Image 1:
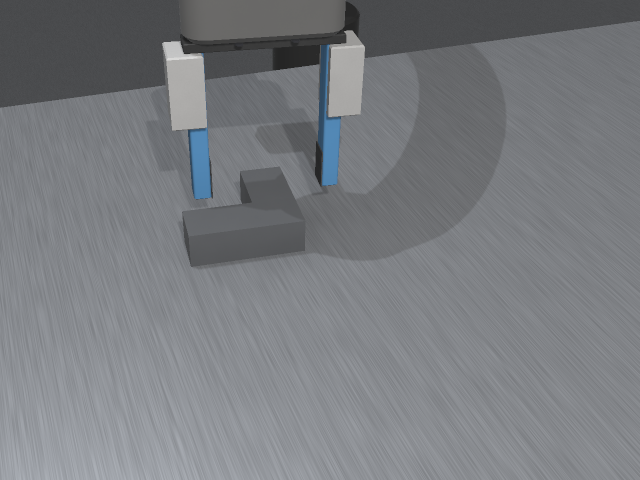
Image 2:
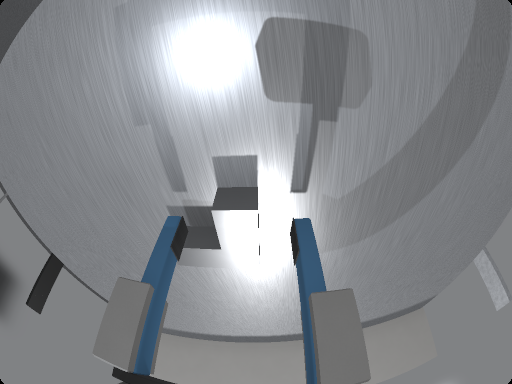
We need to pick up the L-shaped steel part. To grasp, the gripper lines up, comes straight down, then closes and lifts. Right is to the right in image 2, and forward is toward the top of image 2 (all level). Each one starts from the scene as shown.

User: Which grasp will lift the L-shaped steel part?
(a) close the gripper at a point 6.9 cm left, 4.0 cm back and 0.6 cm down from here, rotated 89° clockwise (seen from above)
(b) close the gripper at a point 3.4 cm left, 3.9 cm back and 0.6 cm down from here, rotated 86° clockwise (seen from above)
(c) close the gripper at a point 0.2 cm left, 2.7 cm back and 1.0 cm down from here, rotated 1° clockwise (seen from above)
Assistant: (b)
